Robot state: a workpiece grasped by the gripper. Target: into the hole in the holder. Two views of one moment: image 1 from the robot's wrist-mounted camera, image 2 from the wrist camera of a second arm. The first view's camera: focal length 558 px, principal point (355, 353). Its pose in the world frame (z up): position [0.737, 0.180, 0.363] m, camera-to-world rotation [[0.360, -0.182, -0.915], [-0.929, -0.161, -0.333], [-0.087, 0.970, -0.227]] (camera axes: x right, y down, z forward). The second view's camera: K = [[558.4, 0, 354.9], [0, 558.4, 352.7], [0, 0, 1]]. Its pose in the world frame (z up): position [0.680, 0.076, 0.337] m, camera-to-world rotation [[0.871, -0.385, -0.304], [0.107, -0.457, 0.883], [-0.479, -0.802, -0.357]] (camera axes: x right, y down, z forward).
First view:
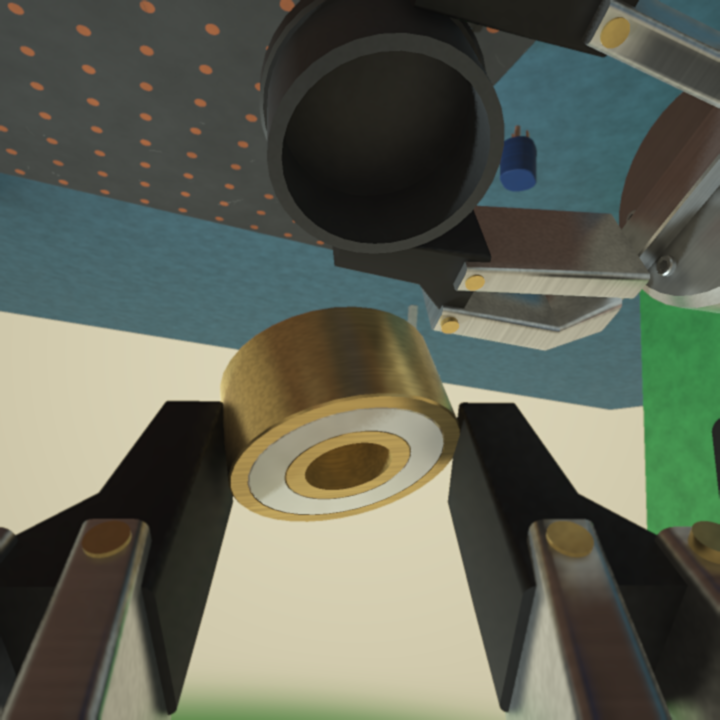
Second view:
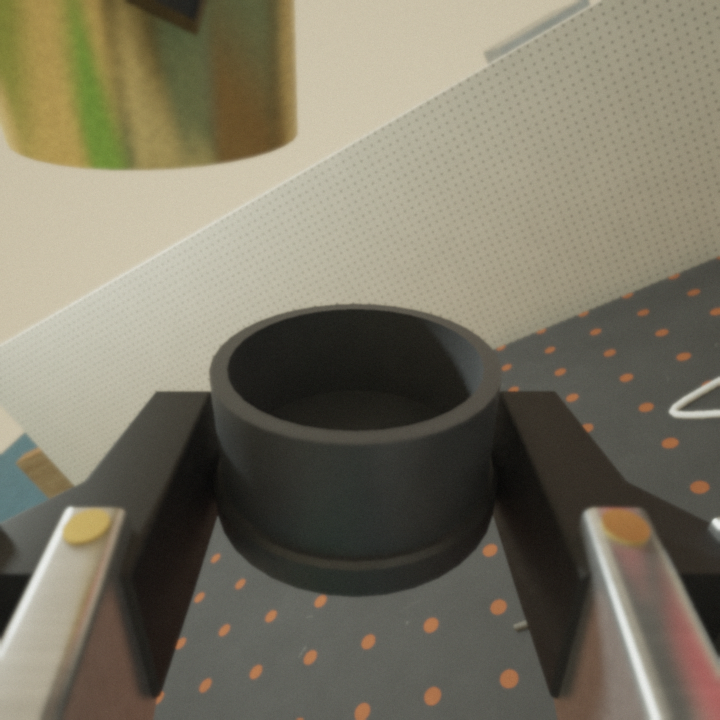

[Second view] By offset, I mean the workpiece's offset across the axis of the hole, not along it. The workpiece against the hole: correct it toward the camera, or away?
toward the camera
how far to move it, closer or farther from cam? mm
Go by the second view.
closer, 11.1 mm
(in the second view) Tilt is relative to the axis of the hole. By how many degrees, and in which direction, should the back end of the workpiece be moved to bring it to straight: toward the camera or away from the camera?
8°, away from the camera
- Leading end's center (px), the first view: (327, 382)
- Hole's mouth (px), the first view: (386, 160)
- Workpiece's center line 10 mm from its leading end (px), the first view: (339, 431)
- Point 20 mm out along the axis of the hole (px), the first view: (403, 231)
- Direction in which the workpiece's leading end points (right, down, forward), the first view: [-0.23, -0.75, 0.63]
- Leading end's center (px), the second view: (161, 129)
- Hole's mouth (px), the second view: (355, 357)
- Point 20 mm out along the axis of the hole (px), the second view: (355, 221)
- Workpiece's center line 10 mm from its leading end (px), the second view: (147, 43)
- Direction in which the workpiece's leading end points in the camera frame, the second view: [-0.03, 0.82, 0.57]
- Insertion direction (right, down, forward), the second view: [0.00, 0.89, 0.46]
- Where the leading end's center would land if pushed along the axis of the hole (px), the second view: (192, 337)
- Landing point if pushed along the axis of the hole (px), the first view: (318, 265)
